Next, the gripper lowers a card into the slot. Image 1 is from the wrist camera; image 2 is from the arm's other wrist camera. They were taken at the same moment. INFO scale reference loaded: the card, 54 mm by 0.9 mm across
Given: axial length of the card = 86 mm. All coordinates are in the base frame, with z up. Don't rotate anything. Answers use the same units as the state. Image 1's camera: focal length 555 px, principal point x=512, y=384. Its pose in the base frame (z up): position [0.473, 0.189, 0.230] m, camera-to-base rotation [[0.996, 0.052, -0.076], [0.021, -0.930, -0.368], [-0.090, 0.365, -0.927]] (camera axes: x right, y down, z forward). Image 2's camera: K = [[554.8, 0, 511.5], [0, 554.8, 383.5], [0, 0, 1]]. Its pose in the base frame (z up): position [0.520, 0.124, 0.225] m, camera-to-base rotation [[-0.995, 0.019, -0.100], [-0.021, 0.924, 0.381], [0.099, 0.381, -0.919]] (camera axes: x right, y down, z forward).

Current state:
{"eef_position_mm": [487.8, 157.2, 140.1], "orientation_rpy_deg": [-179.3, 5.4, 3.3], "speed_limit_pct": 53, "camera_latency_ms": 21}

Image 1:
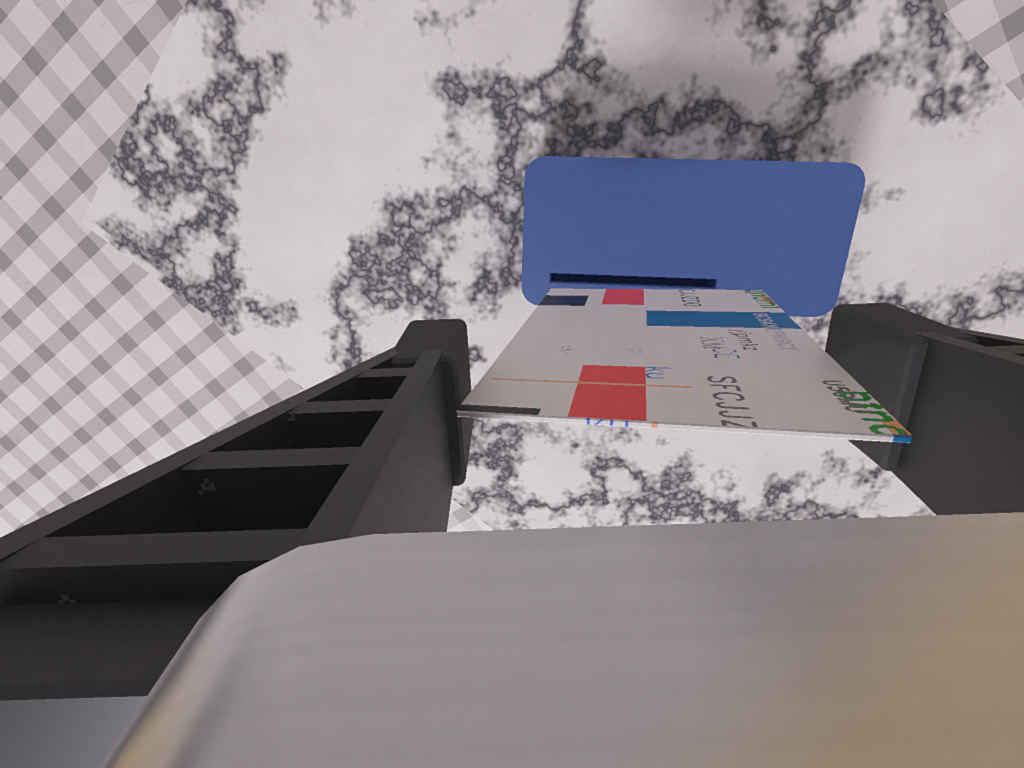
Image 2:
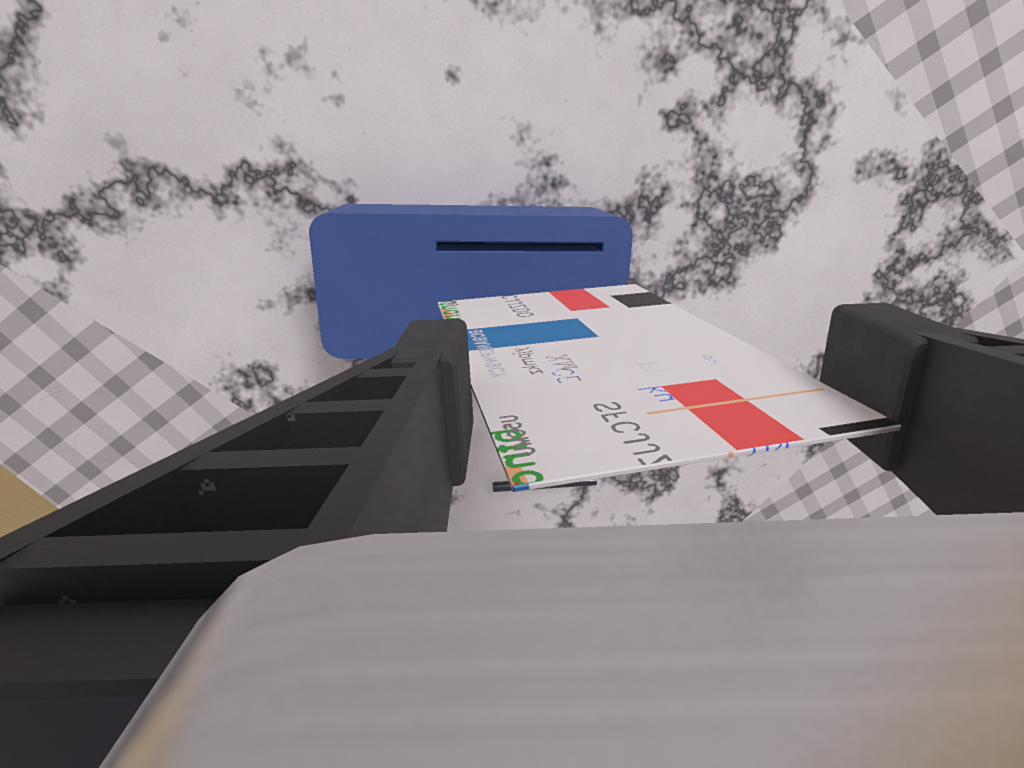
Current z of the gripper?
140.1
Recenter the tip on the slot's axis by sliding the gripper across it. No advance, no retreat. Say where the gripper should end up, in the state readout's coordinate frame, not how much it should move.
[488.0, 151.5, 140.1]
